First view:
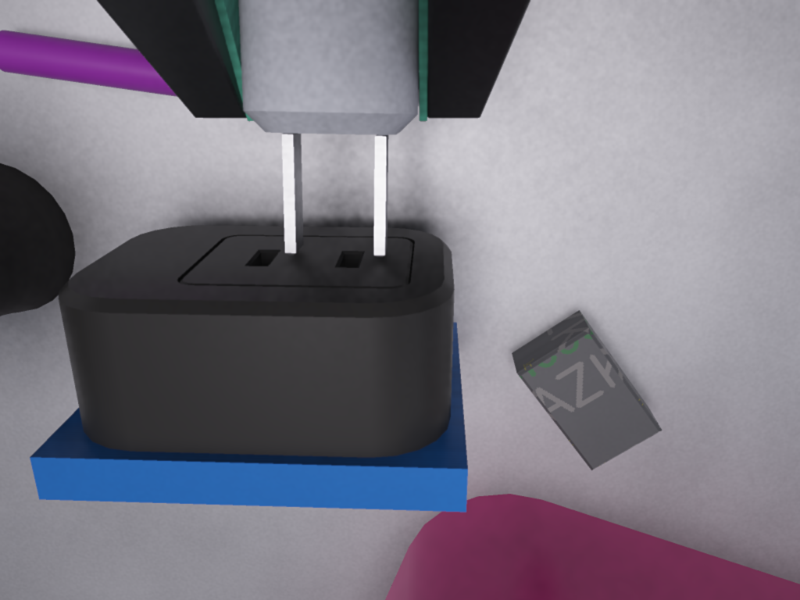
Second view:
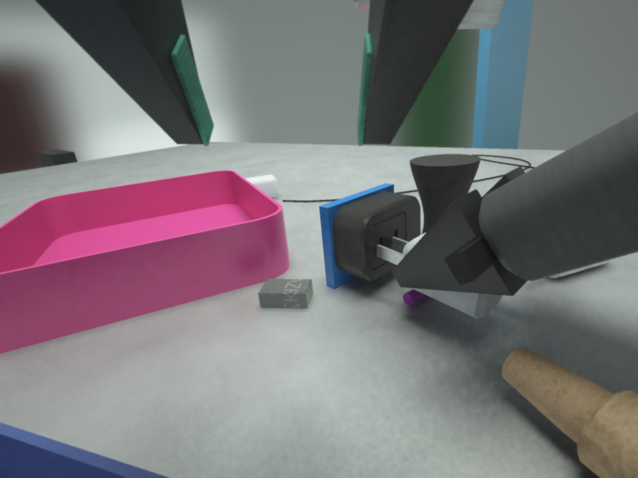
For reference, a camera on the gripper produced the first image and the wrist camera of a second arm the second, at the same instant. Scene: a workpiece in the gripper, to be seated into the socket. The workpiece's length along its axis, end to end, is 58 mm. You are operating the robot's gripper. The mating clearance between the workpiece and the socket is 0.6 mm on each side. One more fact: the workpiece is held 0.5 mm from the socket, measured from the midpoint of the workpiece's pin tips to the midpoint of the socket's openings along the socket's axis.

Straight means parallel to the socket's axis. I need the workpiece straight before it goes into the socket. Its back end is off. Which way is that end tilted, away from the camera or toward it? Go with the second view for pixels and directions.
Away from the camera.
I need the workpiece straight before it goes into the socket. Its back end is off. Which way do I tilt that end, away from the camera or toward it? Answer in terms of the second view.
Toward the camera.
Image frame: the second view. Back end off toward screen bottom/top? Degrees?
Toward screen bottom, 5°
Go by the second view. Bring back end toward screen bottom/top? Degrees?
Toward screen top, 5°
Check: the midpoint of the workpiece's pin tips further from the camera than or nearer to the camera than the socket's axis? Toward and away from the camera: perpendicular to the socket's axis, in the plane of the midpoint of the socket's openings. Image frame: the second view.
Nearer
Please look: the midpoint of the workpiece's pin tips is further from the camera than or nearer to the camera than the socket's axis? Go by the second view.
Nearer
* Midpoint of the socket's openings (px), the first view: (306, 258)
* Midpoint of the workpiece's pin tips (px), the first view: (337, 252)
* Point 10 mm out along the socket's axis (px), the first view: (303, 189)
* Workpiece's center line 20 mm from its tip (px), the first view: (336, 111)
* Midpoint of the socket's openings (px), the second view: (389, 240)
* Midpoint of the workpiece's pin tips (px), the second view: (384, 246)
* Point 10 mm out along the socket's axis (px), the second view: (404, 244)
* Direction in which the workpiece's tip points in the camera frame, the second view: [-0.67, -0.30, 0.68]
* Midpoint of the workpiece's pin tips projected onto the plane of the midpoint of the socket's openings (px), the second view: (384, 245)
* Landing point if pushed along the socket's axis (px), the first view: (337, 255)
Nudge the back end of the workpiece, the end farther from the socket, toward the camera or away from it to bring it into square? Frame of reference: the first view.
Toward the camera
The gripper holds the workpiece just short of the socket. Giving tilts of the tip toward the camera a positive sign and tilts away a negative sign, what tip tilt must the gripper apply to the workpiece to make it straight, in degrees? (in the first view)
-5°
